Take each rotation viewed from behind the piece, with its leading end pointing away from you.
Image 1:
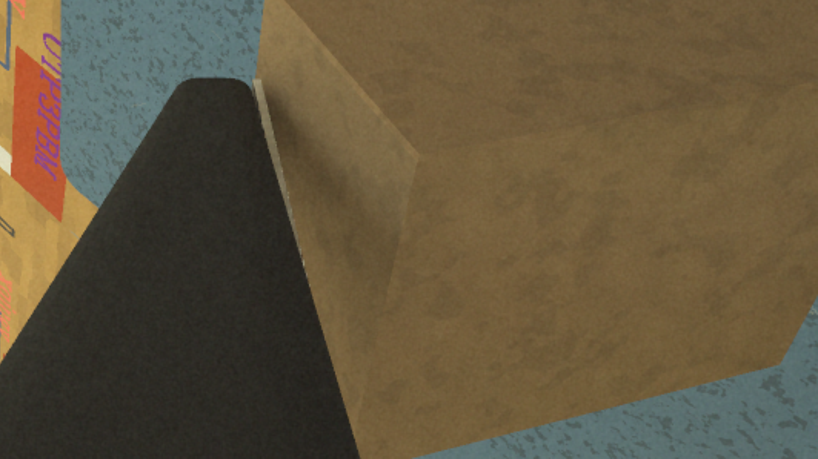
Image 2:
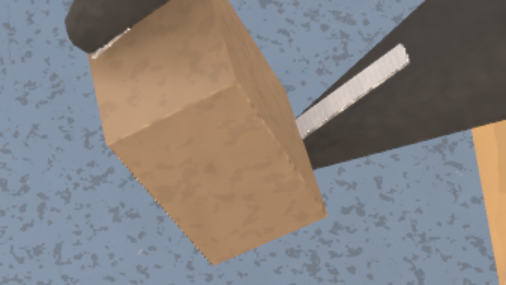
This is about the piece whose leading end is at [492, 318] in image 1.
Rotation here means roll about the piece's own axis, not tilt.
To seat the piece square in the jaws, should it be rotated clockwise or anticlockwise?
Clockwise
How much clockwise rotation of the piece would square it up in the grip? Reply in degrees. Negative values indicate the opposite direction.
16
